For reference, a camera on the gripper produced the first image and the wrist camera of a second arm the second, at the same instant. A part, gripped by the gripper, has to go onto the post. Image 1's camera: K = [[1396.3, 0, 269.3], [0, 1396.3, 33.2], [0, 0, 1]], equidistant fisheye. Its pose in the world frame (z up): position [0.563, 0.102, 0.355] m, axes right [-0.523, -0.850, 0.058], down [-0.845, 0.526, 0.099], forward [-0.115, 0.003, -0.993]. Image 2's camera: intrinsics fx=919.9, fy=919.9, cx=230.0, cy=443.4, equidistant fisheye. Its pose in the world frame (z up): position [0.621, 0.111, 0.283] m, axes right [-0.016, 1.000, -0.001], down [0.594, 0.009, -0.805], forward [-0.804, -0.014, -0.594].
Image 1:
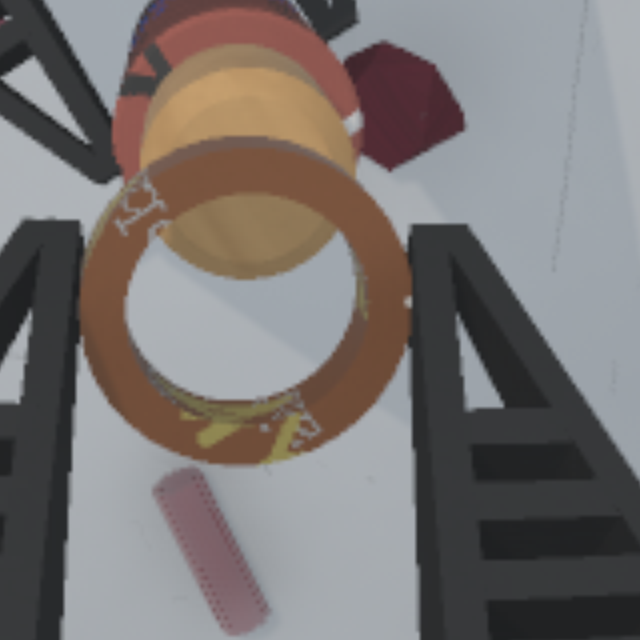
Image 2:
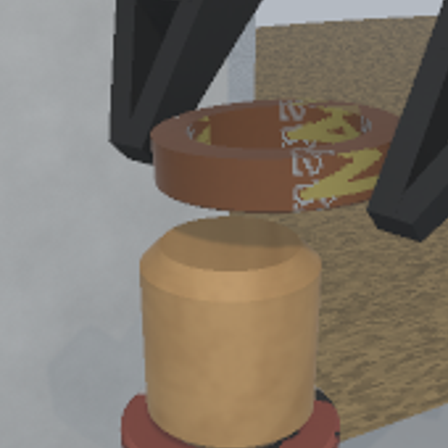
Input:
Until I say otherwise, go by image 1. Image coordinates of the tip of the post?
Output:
(248, 180)

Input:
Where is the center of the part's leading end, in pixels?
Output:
(240, 292)

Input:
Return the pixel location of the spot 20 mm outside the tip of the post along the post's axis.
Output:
(264, 247)

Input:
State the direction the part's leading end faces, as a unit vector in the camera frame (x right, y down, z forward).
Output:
[-0.14, -0.12, 0.98]

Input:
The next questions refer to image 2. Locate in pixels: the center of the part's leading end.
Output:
(280, 173)

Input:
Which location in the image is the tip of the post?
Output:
(230, 241)

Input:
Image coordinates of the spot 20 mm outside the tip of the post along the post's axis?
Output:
(230, 32)

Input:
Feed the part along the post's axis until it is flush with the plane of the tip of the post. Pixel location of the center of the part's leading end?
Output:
(279, 218)

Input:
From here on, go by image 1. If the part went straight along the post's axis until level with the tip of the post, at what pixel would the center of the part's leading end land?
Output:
(237, 274)

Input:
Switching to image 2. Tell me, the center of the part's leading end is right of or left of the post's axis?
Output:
Right

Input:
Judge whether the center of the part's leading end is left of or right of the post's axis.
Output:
Right

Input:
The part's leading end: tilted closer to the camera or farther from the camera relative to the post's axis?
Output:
Closer

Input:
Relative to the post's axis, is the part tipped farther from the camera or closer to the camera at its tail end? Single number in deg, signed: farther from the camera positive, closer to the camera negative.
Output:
2.3

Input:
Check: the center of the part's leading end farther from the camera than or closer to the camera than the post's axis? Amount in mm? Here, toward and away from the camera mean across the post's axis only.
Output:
Farther, 6.2 mm

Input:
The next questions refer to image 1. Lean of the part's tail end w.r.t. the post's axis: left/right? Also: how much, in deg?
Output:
Right, 4.0°

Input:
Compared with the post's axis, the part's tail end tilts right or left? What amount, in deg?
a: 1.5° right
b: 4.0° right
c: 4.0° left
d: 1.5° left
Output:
b
